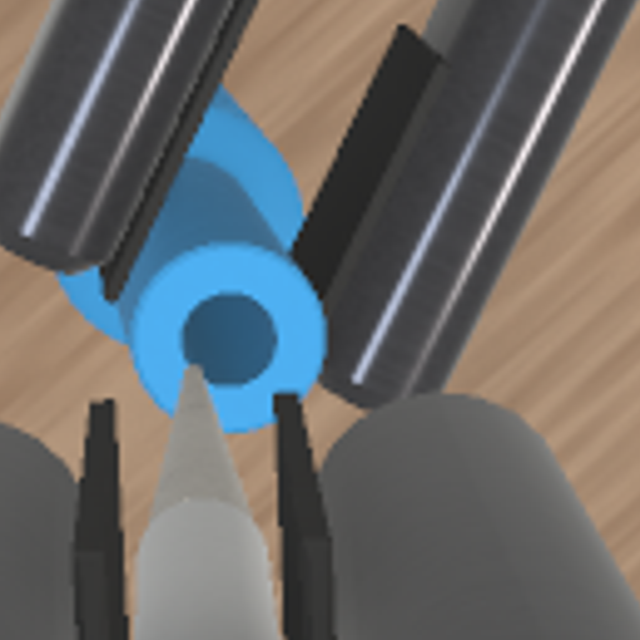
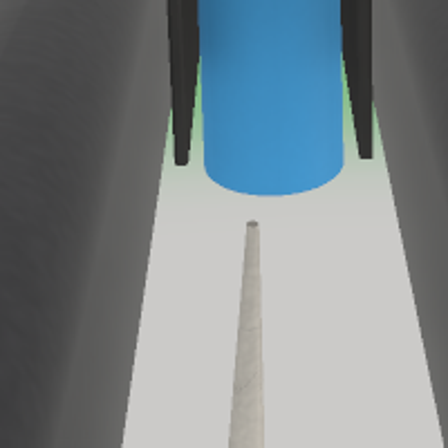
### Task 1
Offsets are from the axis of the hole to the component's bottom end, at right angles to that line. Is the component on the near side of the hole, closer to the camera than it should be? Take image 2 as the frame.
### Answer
No

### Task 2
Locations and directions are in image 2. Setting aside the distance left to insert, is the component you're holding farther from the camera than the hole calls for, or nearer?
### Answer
Farther

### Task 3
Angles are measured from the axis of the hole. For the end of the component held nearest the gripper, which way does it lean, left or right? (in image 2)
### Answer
left

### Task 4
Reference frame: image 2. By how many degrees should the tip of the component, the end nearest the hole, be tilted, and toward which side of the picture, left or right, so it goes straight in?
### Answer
3° to the left

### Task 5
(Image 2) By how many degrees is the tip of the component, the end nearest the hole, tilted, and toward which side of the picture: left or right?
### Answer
3° to the right

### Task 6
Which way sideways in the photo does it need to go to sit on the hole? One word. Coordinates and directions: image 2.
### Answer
right

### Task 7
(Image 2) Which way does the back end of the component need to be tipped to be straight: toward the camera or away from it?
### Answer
The back end needs to be tipped toward the camera.

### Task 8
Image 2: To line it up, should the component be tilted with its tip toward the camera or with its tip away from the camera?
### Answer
Tilt it 2° with its tip away from the camera.

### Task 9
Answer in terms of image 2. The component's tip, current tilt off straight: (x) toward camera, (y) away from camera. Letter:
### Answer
x
